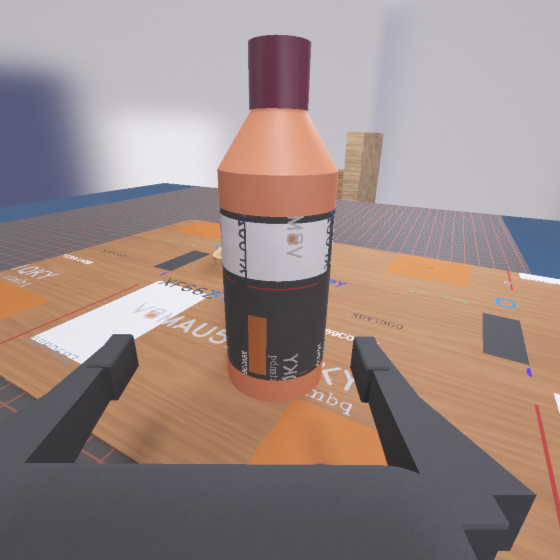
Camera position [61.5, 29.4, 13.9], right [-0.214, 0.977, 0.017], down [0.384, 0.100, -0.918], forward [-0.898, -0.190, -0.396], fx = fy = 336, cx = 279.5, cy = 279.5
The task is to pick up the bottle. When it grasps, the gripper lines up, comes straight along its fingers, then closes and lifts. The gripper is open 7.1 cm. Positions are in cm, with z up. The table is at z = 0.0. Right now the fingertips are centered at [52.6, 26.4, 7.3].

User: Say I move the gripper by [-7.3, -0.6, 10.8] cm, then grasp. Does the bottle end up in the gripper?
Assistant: No.

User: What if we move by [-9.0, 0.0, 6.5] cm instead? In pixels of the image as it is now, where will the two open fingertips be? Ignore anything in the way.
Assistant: [225, 136] and [368, 139]

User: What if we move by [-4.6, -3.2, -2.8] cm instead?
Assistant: [142, 335] and [282, 336]

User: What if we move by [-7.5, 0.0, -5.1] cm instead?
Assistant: [225, 350] and [345, 351]

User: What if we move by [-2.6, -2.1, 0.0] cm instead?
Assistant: [129, 307] and [302, 309]

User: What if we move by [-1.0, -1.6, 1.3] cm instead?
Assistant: [105, 296] and [308, 299]

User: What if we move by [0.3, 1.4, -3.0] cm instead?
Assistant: [180, 430] and [382, 432]

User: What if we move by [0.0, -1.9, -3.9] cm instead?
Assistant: [107, 426] and [290, 428]
